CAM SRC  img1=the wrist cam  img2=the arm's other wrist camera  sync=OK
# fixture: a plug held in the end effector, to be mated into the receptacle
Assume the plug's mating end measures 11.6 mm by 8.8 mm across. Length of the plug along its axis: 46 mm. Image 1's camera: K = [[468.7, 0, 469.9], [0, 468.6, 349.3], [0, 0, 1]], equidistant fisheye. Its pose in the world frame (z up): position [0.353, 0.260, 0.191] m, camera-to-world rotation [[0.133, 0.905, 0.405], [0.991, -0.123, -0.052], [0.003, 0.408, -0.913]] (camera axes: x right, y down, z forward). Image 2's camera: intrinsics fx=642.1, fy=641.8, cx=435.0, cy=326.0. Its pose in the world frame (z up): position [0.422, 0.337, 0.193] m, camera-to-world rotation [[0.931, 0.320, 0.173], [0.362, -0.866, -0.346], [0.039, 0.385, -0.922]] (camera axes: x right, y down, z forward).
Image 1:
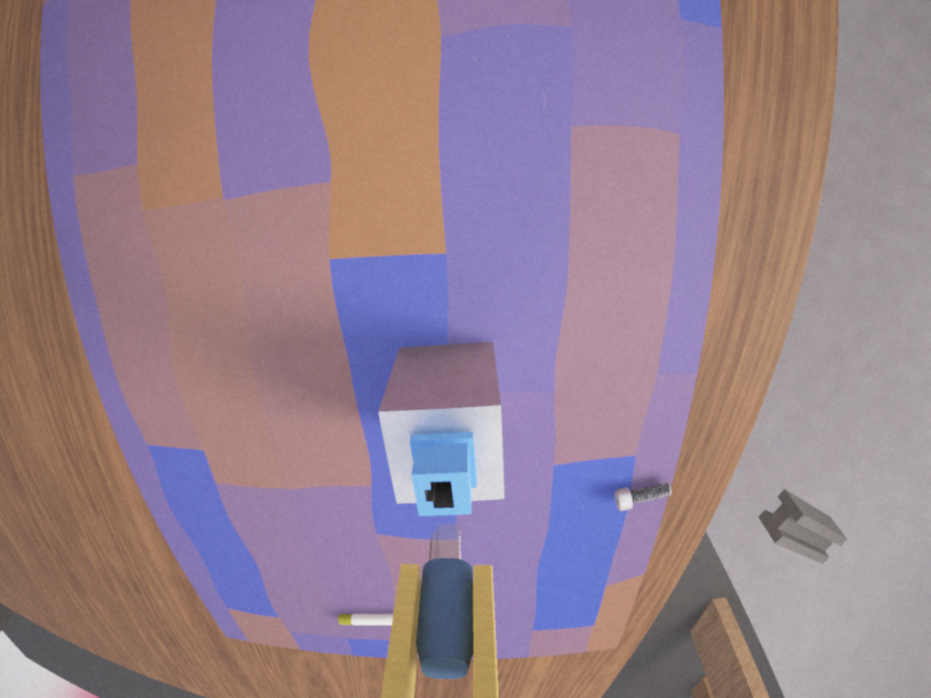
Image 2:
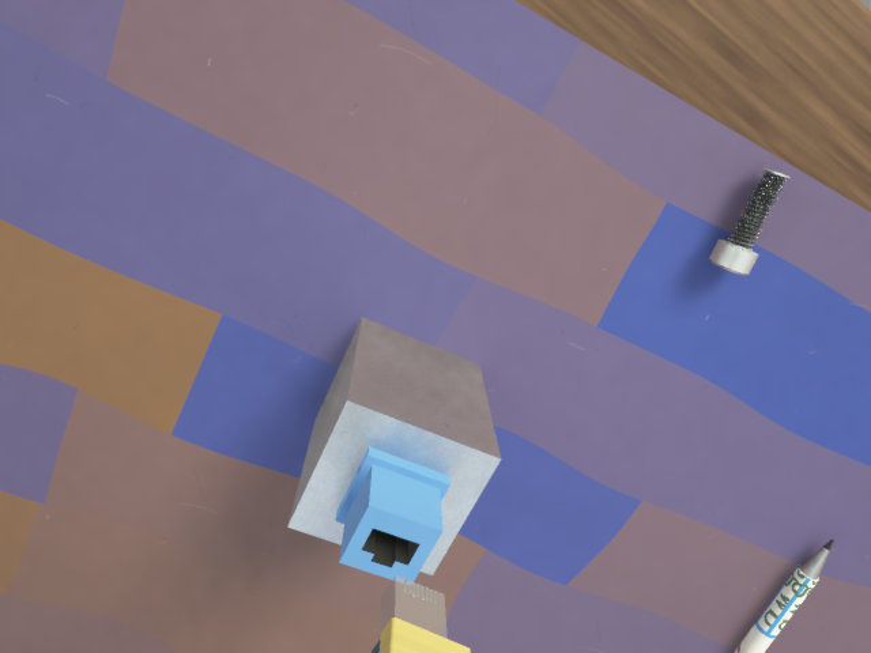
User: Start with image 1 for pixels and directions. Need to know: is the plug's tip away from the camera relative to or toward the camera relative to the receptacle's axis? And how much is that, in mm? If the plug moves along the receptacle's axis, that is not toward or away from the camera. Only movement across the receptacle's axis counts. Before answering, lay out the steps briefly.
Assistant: Image 1: leading end at (449, 536), receptacle at (442, 495)
Image 2: leading end at (412, 594), receptacle at (390, 547)
Let g be the gap along the axis, d the offset away from image 1's camera, and s the offset to the right in image 1
s ≈ 3.1 mm
In image 1 it looks 12.9 mm out along the axis: 0.67 g + 0.74 d - 0.01 s = 12.9
In image 2 it looks 5.1 mm across the axis (right is positive): 0.87 d + 0.5 s = 5.1
Solving: g = 14.8 mm, d = 4.1 mm
So: away, 4.1 mm
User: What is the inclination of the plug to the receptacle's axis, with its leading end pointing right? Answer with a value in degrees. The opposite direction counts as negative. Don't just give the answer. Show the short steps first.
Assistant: Leading end at (449, 536)
30 mm back along its center line: (446, 616)
If it were straight, that would be at (446, 616)
The difference has a component of 0.0 px right
At about 3.82 px/mm, that's 0.0 / 3.82 = 0.0 mm
Its rear end leans asin(0.0 / 30) = 0° that way
So: 0
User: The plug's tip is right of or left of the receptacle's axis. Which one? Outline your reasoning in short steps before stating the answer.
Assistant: Leading end at (449, 536), receptacle at (442, 495)
Gap along the axis ≈ 14.9 mm
Pushed straight in, it lands at (451, 504)
Its miss has a component of 9.3 px right
Scale that way ≈ 3.03 px/mm
Offset = 9.3 / 3.03 = 3.1 mm
So: right
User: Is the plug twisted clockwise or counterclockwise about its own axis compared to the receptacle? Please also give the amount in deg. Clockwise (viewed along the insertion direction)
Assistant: clockwise, 4°
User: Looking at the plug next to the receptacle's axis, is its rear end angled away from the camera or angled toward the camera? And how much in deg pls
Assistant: 0°
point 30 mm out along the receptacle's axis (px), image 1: (437, 564)
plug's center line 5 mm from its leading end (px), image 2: (413, 613)
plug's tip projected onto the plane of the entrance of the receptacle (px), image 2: (412, 545)
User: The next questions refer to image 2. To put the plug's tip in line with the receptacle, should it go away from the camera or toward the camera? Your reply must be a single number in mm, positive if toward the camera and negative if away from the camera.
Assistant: -0.5
